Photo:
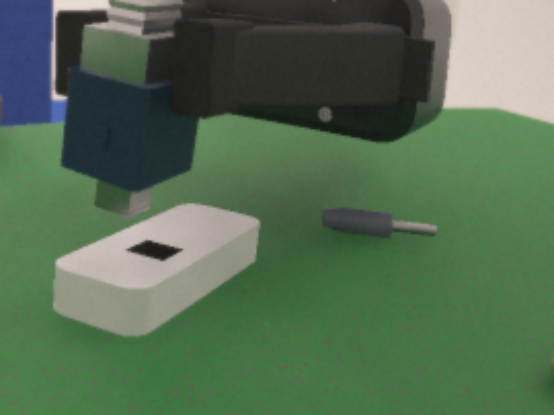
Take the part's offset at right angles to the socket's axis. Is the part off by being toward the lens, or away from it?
Toward the lens, 5.0 mm.

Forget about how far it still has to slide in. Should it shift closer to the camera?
No

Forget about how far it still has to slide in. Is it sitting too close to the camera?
Yes

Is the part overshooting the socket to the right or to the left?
left

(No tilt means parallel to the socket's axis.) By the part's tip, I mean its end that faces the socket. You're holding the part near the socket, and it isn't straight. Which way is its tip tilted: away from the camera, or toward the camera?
away

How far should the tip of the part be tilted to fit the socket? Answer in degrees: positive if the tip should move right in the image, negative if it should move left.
+4°
